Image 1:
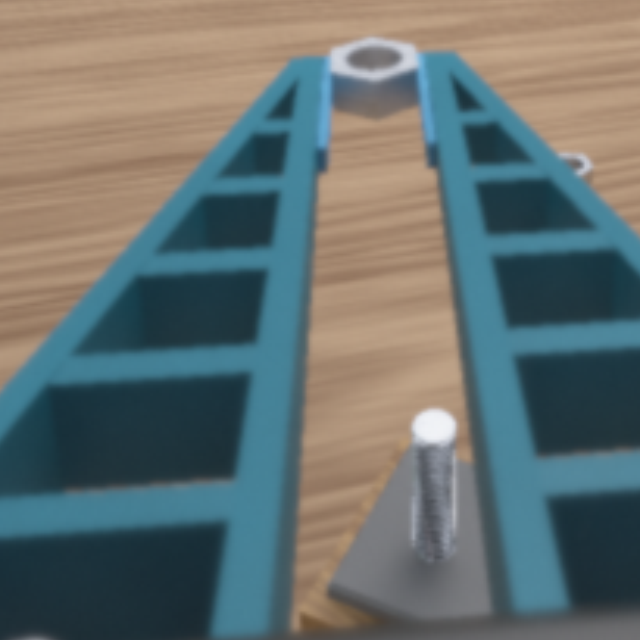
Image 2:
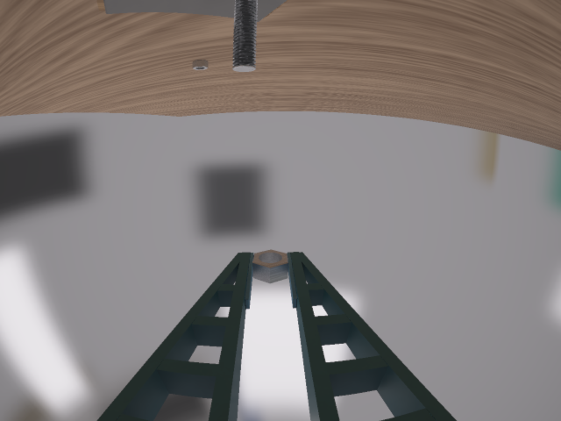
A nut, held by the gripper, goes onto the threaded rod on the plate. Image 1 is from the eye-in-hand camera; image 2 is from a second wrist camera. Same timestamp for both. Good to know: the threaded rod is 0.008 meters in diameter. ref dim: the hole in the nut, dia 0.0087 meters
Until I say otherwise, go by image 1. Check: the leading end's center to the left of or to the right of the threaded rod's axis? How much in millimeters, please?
8.5 mm left

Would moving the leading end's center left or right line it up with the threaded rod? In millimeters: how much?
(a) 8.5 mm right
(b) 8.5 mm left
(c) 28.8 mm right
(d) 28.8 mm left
a
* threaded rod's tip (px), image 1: [434, 425]
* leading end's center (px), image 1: [375, 97]
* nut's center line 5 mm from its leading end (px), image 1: [374, 68]
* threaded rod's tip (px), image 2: [244, 69]
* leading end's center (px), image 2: [270, 257]
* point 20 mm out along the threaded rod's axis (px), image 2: [243, 127]
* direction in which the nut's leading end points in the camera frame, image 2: [0.01, -0.96, -0.29]
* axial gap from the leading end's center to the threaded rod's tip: 66.5 mm
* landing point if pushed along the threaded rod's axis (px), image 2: [270, 68]
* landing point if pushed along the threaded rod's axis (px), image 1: [386, 430]
